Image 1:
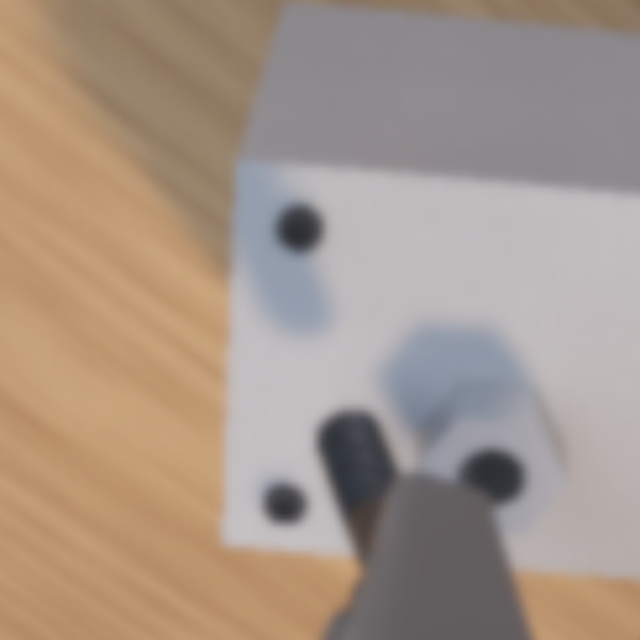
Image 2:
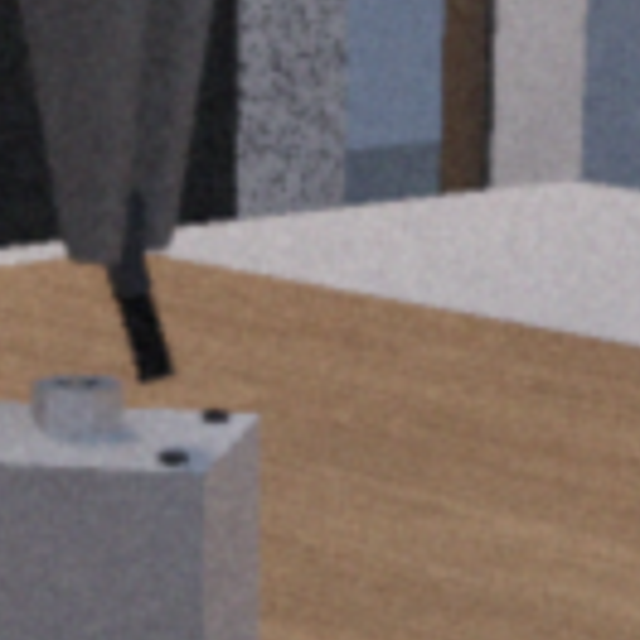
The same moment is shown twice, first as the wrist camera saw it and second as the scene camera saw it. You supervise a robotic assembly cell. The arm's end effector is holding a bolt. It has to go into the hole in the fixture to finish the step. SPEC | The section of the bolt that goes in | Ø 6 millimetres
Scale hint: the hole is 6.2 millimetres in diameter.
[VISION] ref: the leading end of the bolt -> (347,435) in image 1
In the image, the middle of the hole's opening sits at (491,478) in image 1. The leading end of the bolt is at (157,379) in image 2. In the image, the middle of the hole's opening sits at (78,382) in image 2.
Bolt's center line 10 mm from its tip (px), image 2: (138,309)
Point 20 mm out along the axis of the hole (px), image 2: (77,242)
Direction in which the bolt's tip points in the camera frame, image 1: [-0.28, -0.54, 0.79]
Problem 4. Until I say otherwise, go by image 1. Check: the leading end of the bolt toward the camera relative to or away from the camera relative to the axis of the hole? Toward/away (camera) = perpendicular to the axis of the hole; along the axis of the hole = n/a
Toward
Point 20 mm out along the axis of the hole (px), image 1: (492,624)
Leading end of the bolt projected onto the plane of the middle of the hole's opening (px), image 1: (349,422)
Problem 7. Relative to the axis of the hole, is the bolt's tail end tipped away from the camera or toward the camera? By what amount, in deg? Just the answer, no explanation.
Away, 2 degrees
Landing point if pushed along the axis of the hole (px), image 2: (157,392)
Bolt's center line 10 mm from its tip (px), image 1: (375,507)
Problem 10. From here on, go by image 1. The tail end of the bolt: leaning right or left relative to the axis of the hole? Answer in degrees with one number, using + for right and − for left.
+16
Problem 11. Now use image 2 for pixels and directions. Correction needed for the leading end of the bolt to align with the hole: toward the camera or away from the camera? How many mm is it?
Away, 7.1 mm
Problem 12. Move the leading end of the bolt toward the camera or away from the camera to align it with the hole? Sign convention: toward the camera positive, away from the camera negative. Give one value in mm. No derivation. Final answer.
-7.1
